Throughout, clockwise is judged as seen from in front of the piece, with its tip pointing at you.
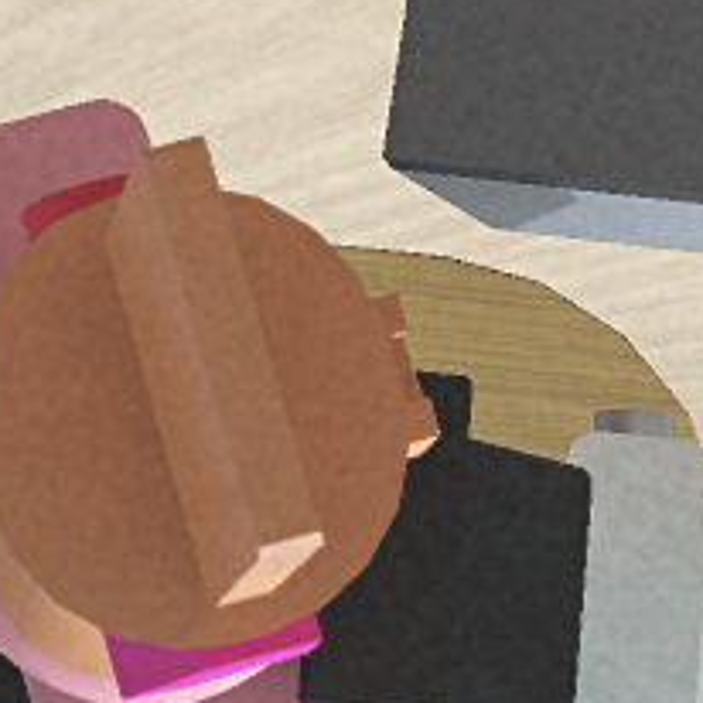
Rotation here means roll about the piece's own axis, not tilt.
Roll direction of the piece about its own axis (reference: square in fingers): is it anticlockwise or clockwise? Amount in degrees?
22° anticlockwise

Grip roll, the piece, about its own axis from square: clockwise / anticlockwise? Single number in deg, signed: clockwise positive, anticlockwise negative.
-22
